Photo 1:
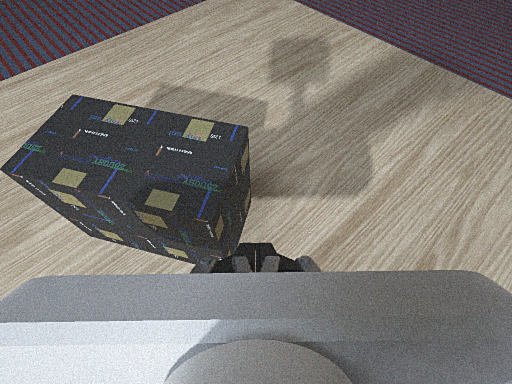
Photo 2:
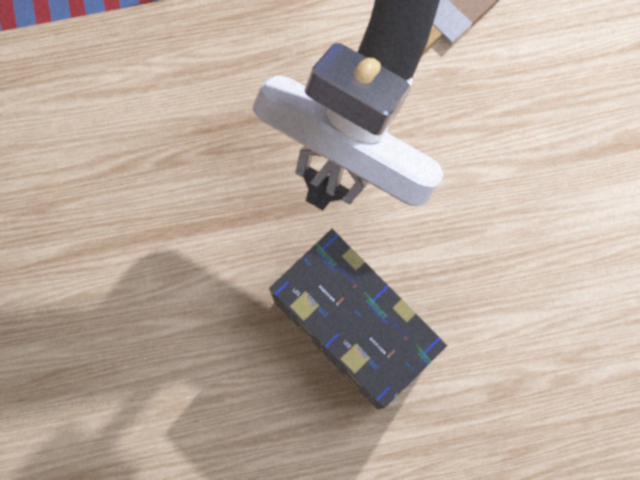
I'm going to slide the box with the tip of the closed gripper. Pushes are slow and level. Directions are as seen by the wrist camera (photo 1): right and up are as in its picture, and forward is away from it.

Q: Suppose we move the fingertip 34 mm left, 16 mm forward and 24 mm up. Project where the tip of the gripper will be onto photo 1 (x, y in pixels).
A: (196, 203)

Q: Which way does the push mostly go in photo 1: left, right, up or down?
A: left

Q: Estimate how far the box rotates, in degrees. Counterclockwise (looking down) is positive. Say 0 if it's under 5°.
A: 0
